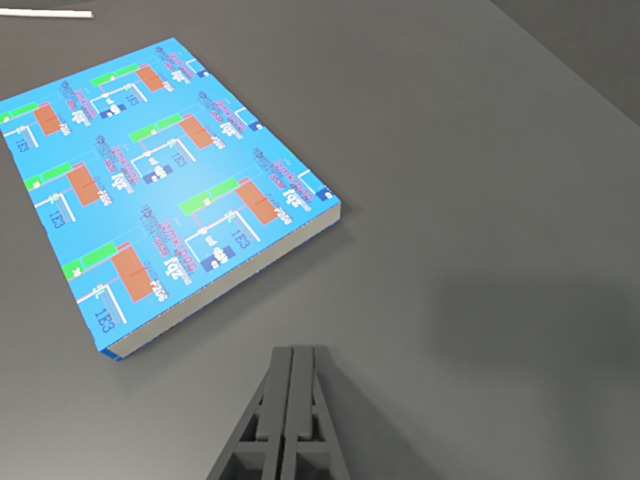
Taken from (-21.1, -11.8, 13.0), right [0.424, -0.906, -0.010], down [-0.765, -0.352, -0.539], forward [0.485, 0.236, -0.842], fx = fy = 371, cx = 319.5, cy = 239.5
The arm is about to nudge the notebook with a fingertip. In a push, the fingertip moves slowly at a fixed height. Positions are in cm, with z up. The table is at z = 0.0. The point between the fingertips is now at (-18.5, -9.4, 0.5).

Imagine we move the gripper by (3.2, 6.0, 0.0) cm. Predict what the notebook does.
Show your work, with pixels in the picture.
The push goes from (294, 358) to (200, 226).
In the picture, it goes mostly up.
The center of mass is at (152, 158).
The push's line passes through the center of mass.
Pushing up, through the center of mass, slides it with almost no turn.
Answer: It slides along with almost no turn.

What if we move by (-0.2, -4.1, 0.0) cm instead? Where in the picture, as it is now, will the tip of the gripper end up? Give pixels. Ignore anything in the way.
(411, 423)

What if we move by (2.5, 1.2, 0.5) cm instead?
(295, 277)

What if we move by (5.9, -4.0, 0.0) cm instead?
(455, 261)
